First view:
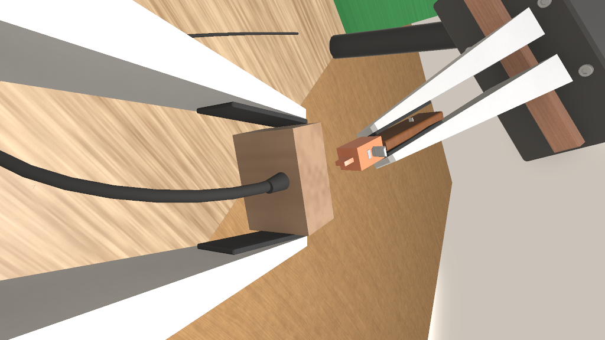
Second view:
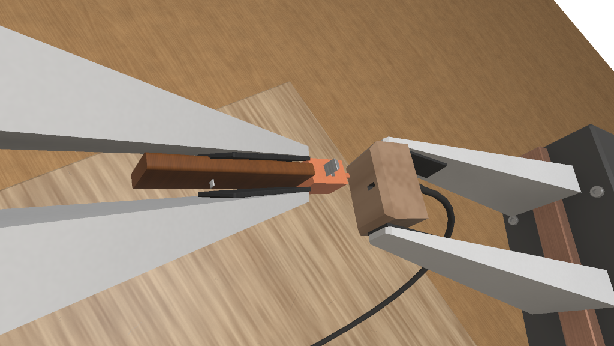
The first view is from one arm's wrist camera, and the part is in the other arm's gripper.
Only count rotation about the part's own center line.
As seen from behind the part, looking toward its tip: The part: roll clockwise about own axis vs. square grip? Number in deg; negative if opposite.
-22
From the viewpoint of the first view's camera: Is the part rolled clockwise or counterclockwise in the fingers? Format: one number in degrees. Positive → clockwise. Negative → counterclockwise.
22
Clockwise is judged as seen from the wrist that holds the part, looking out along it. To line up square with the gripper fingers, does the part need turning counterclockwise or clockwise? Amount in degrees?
22° clockwise
